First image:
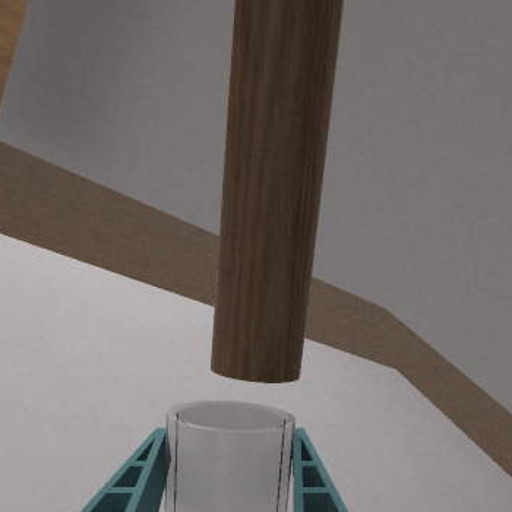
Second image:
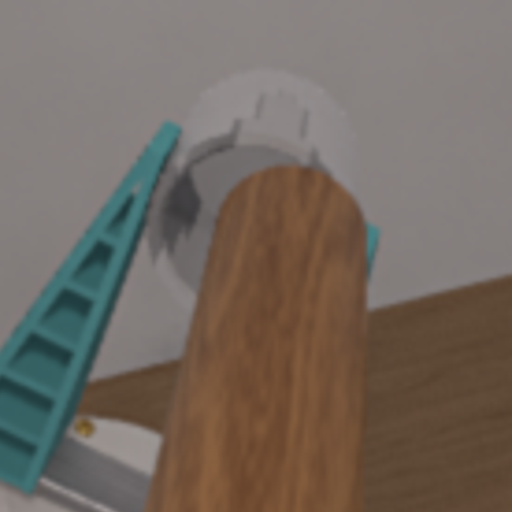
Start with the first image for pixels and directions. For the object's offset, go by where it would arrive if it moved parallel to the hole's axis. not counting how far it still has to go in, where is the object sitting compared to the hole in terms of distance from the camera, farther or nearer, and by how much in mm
farther, 6.6 mm
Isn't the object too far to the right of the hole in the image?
Yes
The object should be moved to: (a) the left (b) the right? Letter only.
a
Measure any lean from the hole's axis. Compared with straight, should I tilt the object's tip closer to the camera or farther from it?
Closer to the camera.
